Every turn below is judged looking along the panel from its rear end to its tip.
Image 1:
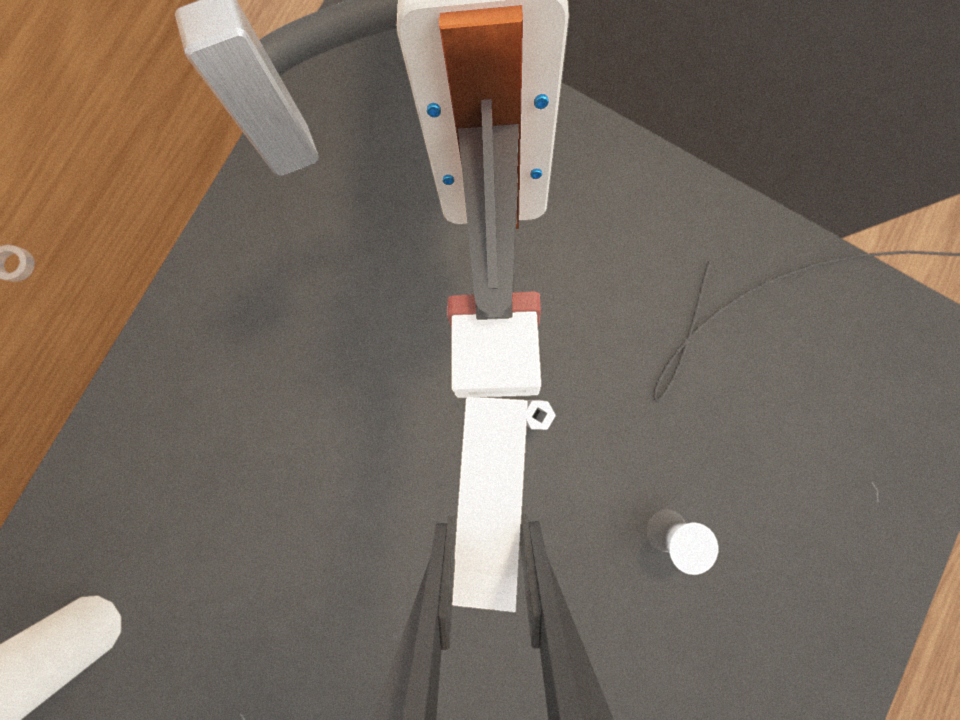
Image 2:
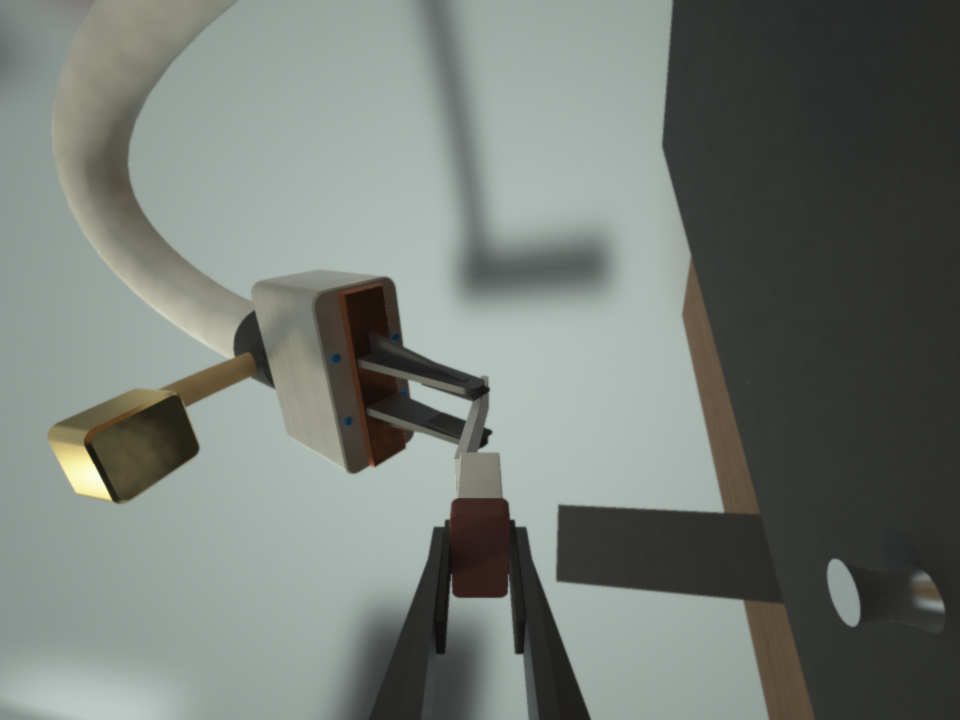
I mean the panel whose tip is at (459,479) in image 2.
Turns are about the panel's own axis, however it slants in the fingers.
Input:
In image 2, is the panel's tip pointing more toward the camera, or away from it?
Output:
toward
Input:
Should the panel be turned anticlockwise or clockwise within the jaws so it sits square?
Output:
clockwise
